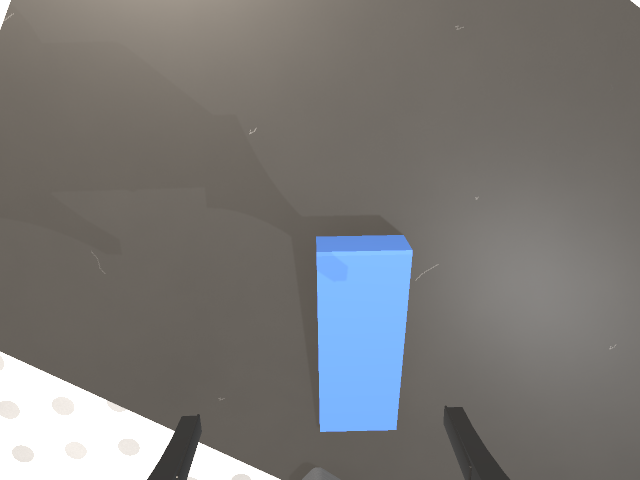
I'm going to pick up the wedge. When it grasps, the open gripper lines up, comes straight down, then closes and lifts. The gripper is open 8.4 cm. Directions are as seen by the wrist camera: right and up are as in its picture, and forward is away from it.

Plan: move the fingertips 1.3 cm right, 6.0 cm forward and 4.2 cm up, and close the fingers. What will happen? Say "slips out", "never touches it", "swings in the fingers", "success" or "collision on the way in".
success

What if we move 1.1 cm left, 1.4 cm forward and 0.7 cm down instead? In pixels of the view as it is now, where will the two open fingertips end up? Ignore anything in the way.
(181, 427) and (404, 420)

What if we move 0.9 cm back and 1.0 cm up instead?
(195, 402) and (451, 393)

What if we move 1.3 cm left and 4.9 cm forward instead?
(199, 380) and (386, 374)

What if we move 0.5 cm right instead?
(214, 422) and (457, 414)

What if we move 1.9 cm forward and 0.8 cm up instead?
(213, 383) and (430, 376)

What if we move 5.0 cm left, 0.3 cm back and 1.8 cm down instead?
(49, 479) and (297, 471)

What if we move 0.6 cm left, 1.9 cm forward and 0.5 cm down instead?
(198, 416) and (415, 409)

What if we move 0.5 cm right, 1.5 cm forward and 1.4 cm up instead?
(222, 370) and (445, 363)
